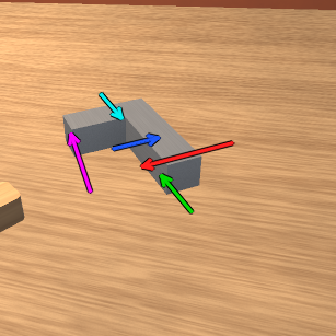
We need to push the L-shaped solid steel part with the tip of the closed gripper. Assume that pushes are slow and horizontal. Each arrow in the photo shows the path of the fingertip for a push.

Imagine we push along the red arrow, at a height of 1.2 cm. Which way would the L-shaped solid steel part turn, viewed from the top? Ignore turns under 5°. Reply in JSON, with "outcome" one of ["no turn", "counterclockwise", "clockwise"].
{"outcome": "clockwise"}
